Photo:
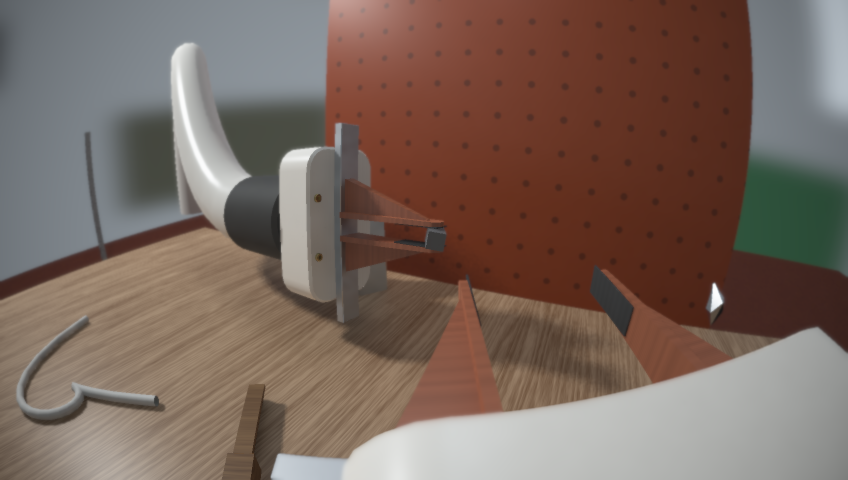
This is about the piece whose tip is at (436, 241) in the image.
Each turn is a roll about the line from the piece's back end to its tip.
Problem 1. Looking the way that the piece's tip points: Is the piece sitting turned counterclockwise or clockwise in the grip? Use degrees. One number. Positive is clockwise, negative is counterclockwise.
-8.9

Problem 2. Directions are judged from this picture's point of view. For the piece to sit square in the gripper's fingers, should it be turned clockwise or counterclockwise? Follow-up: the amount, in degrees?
8.9° counterclockwise
